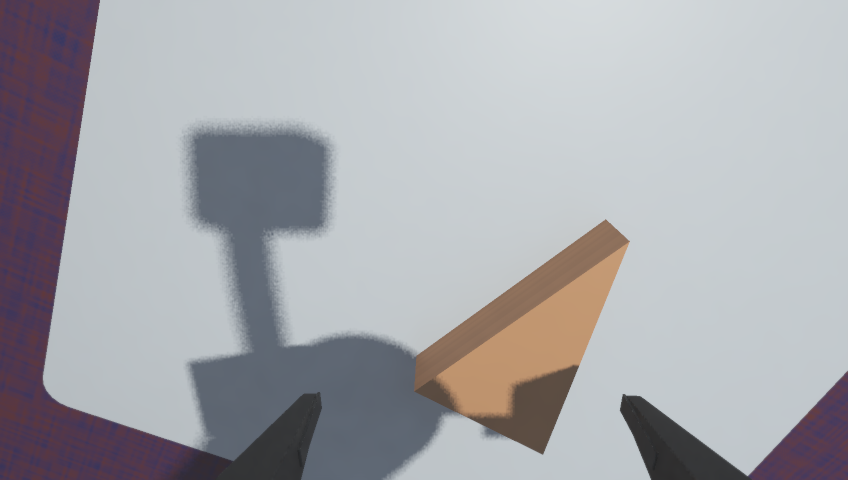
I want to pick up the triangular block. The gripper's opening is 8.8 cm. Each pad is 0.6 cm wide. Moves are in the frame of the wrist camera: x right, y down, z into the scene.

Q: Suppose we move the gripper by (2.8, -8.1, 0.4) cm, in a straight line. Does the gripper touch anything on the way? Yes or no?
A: No
